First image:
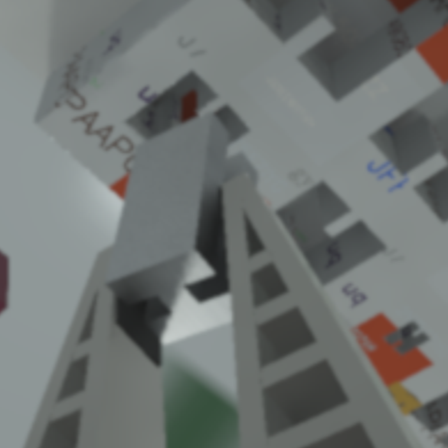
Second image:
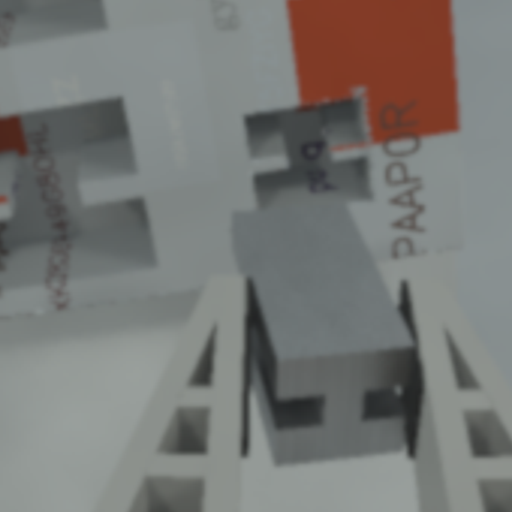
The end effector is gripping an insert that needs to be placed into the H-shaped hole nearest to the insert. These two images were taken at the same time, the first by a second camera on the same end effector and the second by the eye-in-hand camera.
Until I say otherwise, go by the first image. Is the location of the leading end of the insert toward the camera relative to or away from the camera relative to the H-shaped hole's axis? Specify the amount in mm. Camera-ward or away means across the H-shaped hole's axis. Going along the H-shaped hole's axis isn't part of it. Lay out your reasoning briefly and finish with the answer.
The first image: leading end at [197, 159], H-shaped hole at [188, 125]
The second image: leading end at [287, 257], H-shaped hole at [309, 159]
Let g be the gap along the axis, d the offset away from the first image's camera, and s the offset to the right in the first image
s ≈ 2.1 mm
In the first image it looks 6.2 mm out along the axis: 0.54 g + 0.84 d - 0.01 s = 6.2
In the second image it looks 13.0 mm out along the axis: 0.48 g - 0.58 d - 0.66 s = 13.0
Solving: g = 21.9 mm, d = -6.7 mm
Answer: toward, 6.7 mm
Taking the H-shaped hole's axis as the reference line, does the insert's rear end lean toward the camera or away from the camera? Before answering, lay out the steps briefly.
If it were straight, the insert would be seen about 35° from end-on
It's seen about 39° from end-on
Its rear end leans 39 - 35 = 4° away from the camera, so its leading end points toward the camera
Answer: away
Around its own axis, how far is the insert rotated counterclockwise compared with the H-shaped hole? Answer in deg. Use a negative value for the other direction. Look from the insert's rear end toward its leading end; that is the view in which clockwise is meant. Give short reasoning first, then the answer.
Across its leading end, its midline runs from [161, 175] to [235, 142]
Matched to the H-shaped hole, that would run from [165, 179] to [231, 137]
So it's rolled about 9° clockwise
Answer: -9
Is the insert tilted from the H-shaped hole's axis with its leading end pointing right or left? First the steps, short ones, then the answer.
Leading end at [197, 159]
30 mm back along its center line: [181, 275]
If it were straight, that would be at [194, 267]
The difference has a component of 12.8 px left
At about 6.29 px/mm, that's 12.8 / 6.29 = 2.0 mm
Its rear end leans asin(2.0 / 30) = 4° that way, so its leading end points right
Answer: right
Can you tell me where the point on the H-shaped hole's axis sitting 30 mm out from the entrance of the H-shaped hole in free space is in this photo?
[184, 213]
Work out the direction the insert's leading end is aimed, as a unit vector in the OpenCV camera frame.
[0.15, -0.60, 0.78]
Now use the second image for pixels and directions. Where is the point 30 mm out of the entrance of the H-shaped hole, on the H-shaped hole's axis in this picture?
[333, 260]
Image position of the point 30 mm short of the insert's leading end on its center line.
[334, 382]
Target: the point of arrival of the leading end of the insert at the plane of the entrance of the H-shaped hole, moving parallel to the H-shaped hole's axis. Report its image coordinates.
[274, 183]
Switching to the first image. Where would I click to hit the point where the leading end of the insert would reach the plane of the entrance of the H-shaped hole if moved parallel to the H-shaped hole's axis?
[198, 98]
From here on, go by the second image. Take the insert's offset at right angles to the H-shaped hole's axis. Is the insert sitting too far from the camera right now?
Yes
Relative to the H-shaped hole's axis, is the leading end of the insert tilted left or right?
left
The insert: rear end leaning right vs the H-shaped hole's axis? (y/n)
yes
